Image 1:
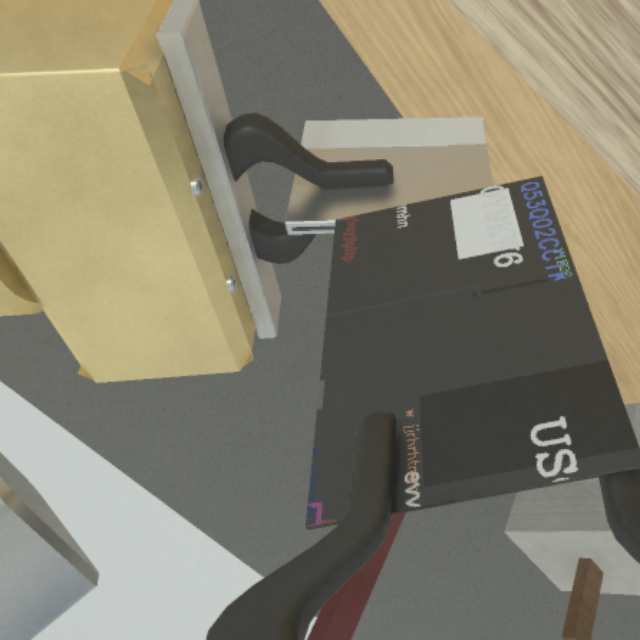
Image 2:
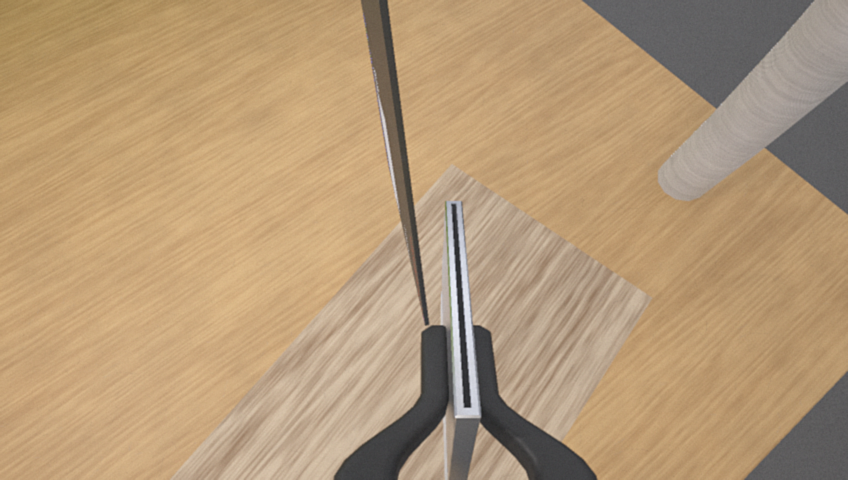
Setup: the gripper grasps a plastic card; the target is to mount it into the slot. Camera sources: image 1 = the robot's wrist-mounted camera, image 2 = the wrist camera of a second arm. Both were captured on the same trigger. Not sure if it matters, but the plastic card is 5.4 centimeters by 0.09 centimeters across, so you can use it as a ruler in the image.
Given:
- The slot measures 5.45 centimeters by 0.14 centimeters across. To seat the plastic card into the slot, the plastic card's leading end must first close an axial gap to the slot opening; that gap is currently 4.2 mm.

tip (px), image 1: [438, 198]
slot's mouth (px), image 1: [392, 226]
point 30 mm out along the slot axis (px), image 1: [390, 306]
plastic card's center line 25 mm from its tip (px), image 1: [445, 258]
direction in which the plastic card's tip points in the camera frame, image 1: [-0.09, -0.66, 0.74]
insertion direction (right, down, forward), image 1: [-0.06, -0.72, 0.69]
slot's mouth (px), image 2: [459, 285]
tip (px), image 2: [405, 231]
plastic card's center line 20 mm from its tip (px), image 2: [393, 157]
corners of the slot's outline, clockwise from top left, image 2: [451, 206], [456, 206], [471, 403], [463, 403]
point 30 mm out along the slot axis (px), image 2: [468, 173]
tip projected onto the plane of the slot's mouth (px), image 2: [405, 244]
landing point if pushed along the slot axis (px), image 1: [437, 188]

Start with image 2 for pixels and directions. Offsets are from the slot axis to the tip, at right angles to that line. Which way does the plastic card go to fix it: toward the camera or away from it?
Toward the camera, 12.3 mm.

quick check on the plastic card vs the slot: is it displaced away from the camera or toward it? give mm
away from the camera, 12.3 mm

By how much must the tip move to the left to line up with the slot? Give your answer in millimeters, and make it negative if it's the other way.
-12.2

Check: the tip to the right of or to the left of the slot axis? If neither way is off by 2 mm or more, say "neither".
left

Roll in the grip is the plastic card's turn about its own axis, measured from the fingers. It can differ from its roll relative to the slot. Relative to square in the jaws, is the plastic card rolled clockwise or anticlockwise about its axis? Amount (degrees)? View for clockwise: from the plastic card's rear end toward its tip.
11° anticlockwise

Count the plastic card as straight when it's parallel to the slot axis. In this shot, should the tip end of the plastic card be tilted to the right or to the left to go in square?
It should be tilted to the left.

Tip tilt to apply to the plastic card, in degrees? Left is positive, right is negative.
+5°

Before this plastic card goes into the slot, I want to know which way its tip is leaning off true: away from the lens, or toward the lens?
Toward the lens

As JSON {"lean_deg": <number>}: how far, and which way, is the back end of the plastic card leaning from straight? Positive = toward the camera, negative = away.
{"lean_deg": -2}

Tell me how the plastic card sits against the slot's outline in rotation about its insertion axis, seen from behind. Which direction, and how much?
Counterclockwise, 11 degrees

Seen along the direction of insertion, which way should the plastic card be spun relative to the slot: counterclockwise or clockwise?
It should be spun clockwise.
